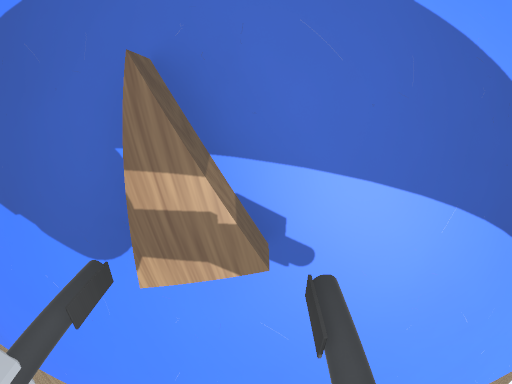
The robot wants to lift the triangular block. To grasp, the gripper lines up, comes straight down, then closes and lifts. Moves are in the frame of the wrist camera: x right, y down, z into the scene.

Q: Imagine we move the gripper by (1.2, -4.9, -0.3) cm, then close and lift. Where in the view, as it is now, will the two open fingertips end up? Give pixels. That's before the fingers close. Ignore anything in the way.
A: (126, 166) and (339, 168)

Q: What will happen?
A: It's held firmly, and lifts cleanly.
